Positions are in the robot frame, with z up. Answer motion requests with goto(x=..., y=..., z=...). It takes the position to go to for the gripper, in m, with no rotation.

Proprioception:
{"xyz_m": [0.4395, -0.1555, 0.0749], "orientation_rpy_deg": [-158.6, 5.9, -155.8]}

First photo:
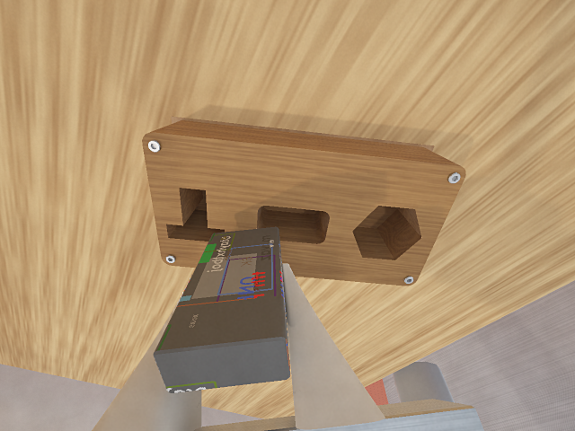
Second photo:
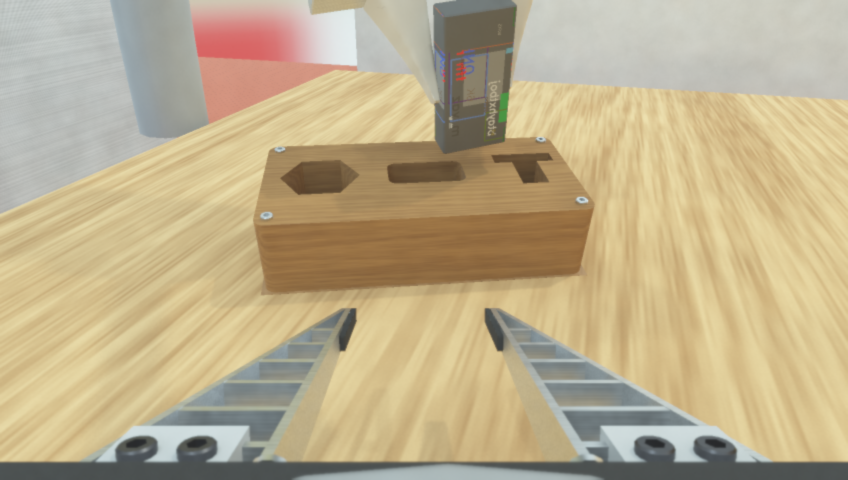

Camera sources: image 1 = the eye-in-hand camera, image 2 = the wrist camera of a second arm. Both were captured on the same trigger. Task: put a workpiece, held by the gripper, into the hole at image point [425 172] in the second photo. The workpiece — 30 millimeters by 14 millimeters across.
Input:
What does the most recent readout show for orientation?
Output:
[-158.6, 5.9, -155.8]
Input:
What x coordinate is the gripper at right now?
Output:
0.4395
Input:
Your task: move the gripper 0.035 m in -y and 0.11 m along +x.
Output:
goto(x=0.5495, y=-0.1905, z=0.0749)
